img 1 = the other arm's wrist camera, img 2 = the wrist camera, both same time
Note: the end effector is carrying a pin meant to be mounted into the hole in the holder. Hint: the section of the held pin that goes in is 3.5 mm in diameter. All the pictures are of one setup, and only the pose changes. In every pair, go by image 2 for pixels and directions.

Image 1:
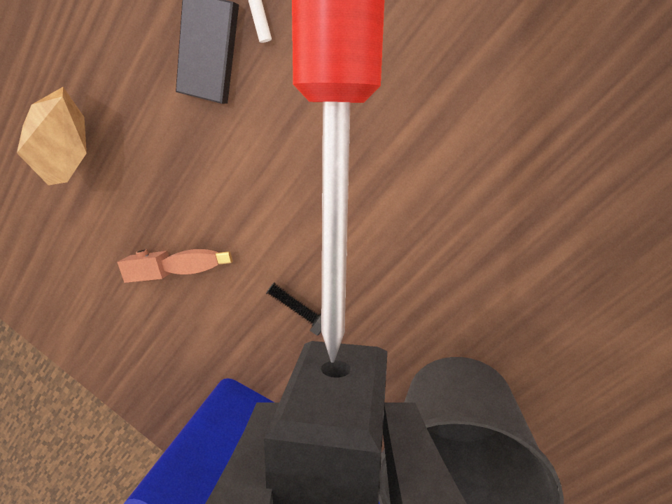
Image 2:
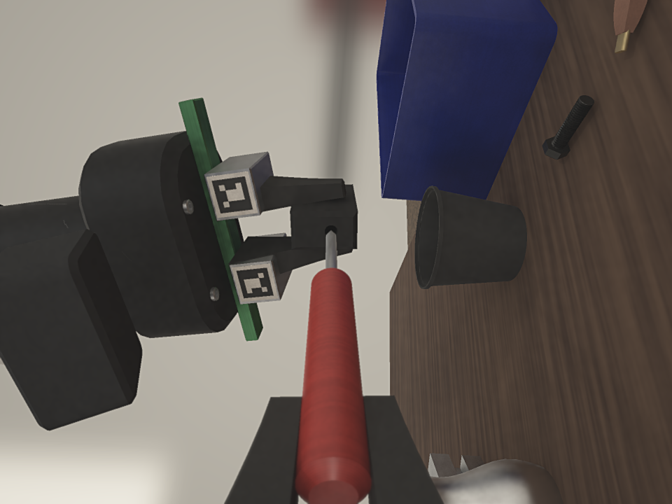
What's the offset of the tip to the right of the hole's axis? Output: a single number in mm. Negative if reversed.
0

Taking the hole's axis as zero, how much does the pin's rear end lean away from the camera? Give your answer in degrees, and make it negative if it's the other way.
0

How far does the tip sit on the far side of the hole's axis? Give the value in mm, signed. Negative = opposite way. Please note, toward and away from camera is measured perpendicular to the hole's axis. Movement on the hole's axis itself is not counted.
-1
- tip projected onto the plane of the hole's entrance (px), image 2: (331, 229)

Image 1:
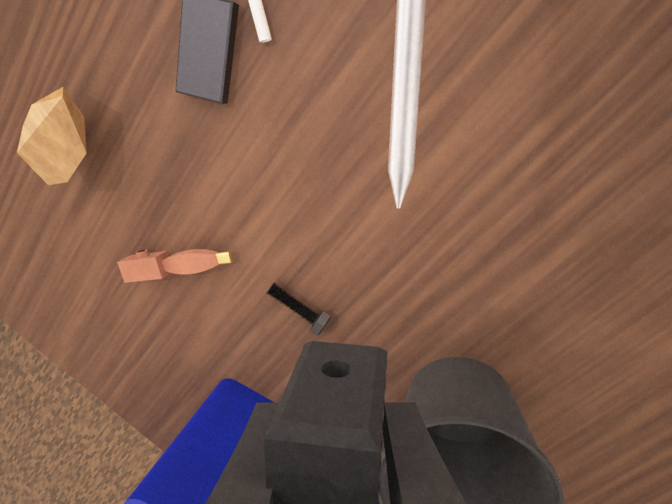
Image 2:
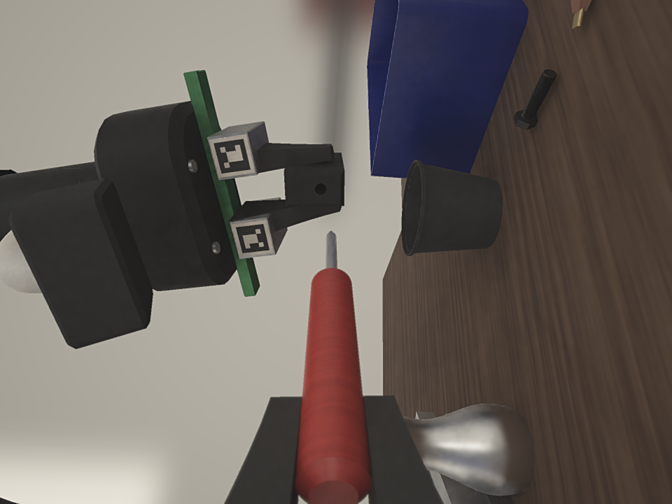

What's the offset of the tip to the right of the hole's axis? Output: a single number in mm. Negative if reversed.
4

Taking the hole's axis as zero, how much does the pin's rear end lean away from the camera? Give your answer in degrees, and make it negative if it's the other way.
0

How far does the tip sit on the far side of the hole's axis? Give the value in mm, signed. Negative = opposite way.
8
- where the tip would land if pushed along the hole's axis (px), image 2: (330, 208)

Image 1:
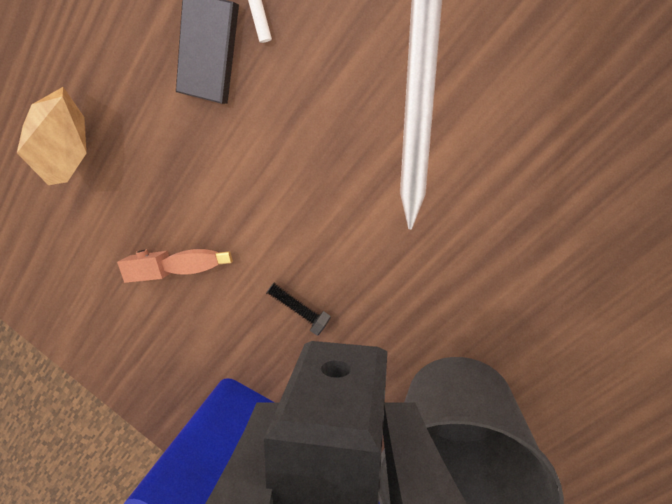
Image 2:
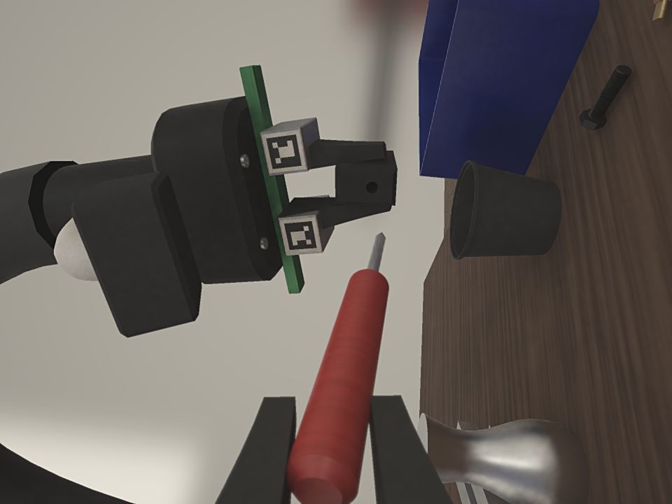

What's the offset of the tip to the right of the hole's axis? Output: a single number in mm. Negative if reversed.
3

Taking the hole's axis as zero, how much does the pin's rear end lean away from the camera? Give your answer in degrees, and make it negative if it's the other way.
-1

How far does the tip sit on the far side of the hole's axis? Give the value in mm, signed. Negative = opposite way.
10
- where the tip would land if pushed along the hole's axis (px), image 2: (380, 212)
